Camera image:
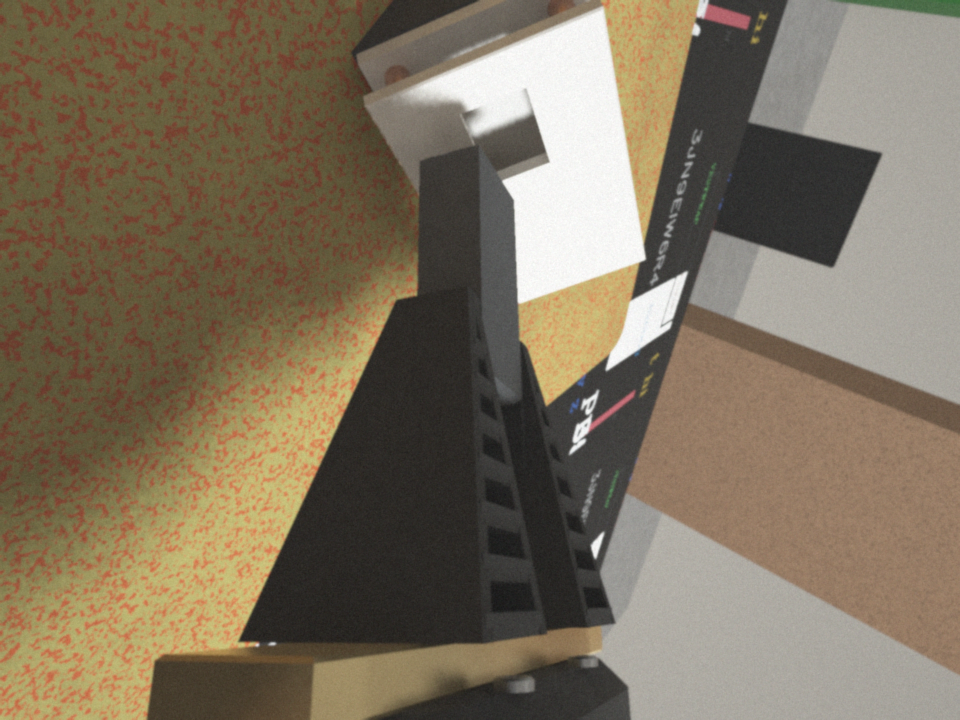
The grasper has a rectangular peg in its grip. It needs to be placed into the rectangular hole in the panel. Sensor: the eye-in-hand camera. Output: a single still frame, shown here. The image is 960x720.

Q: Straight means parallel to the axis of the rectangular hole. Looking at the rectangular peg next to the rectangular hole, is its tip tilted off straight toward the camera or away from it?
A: Its tip is tilted off toward the camera.
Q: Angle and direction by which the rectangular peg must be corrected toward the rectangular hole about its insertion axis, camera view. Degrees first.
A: 5° clockwise
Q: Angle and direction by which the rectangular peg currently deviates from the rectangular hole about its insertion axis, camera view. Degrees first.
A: 5° counterclockwise
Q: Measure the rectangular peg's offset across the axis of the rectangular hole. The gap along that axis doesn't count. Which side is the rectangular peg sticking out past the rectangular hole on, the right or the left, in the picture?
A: left
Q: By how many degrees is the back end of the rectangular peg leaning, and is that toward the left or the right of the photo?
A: 12°, toward the left.
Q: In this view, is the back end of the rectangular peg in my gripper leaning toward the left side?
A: Yes
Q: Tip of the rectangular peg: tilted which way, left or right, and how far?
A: 12° to the right
